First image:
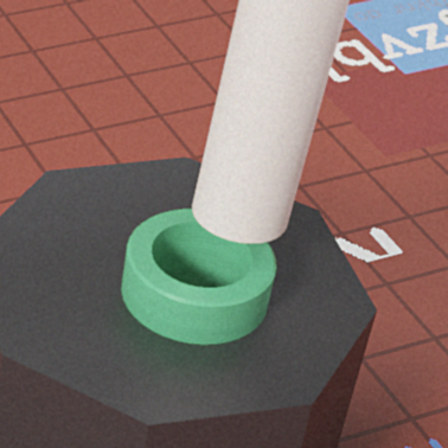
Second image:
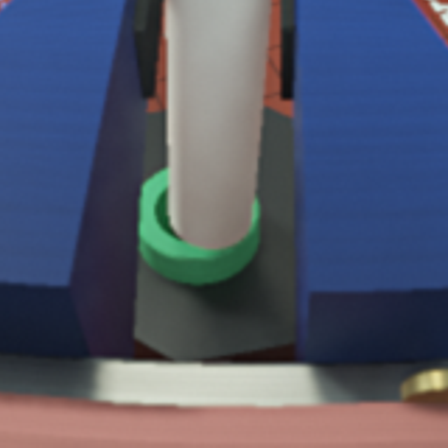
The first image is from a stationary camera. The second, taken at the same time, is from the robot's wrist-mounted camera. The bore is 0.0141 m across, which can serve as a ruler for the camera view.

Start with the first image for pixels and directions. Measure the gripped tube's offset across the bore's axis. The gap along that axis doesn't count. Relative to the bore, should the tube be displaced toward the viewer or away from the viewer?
Toward the viewer
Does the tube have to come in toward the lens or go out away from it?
in
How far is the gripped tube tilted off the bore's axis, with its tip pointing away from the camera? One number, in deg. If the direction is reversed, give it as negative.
-4.0
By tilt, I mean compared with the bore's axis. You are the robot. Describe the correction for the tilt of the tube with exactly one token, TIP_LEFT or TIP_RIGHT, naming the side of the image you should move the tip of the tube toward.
TIP_RIGHT
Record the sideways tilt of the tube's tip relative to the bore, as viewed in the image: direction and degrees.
Left, 2.3°
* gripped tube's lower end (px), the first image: (239, 214)
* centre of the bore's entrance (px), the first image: (201, 254)
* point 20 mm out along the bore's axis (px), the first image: (223, 138)
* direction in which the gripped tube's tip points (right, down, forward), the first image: [-0.09, 0.78, 0.62]
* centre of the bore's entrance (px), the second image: (196, 208)
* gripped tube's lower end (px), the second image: (211, 214)
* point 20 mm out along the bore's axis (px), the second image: (190, 132)
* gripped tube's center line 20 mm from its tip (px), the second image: (214, 140)
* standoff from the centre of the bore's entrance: 5.1 mm
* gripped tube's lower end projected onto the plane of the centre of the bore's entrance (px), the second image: (212, 232)
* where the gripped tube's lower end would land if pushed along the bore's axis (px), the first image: (234, 242)
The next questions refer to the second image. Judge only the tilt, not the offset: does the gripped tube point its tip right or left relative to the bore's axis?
left
